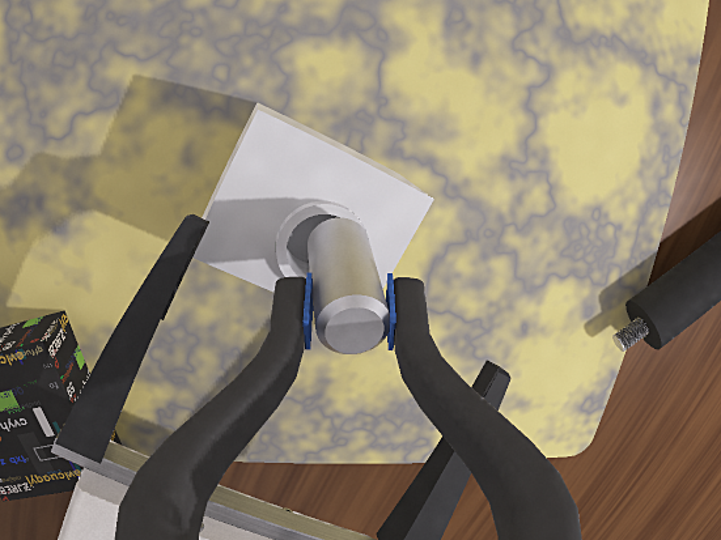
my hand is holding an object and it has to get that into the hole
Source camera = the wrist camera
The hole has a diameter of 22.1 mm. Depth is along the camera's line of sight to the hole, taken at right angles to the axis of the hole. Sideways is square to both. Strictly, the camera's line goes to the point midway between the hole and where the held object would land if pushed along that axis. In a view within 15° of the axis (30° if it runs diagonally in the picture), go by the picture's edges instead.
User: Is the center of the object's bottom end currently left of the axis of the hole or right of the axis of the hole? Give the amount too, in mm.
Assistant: Right, 4.8 mm
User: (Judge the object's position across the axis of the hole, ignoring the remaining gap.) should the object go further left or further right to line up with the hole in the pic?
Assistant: further left
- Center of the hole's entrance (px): [323, 250]
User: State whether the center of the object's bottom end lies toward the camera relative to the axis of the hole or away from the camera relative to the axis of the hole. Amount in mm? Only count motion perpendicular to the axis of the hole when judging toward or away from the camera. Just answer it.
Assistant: Toward, 2.5 mm
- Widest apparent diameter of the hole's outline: 74 px
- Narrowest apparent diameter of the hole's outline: 69 px
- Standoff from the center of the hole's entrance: 5.4 mm
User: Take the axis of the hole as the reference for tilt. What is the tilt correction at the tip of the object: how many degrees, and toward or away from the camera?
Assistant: 11° away from the camera
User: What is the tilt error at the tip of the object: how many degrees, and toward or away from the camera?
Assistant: 11° toward the camera
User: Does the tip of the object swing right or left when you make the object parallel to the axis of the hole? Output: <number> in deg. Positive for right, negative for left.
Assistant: -7
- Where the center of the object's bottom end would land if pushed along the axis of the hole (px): [334, 236]
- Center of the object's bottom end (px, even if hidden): [337, 241]
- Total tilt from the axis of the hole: 13°
